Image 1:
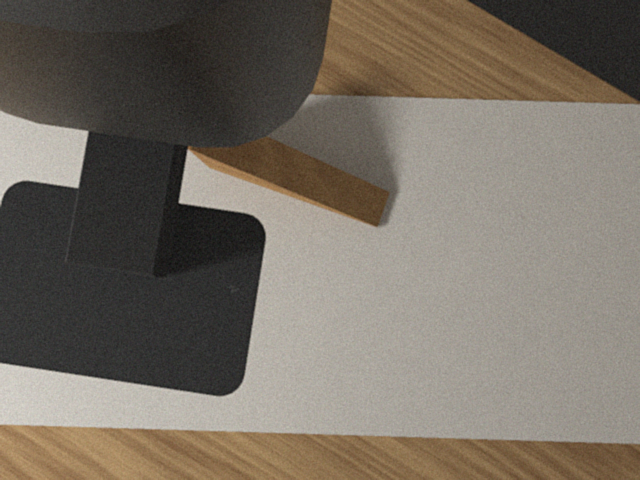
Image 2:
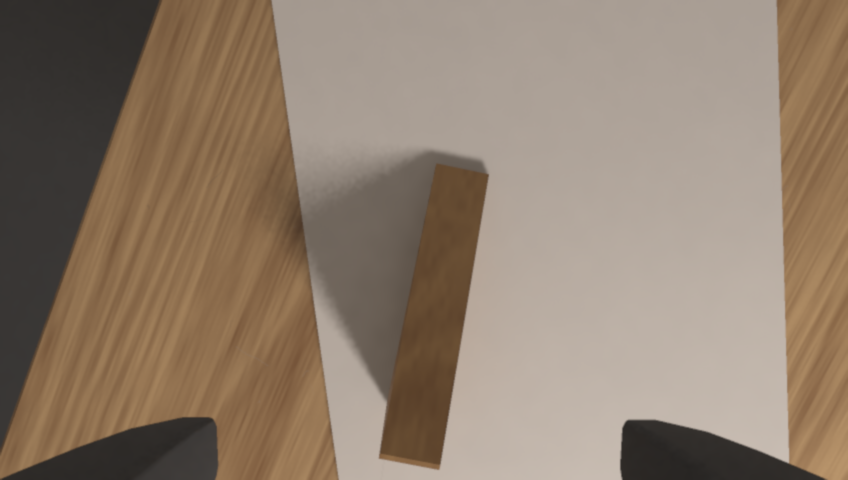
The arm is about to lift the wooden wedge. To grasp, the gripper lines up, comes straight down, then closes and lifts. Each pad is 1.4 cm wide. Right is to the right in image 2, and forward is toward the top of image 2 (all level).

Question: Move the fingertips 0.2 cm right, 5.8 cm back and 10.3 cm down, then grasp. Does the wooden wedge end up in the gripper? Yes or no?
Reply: No
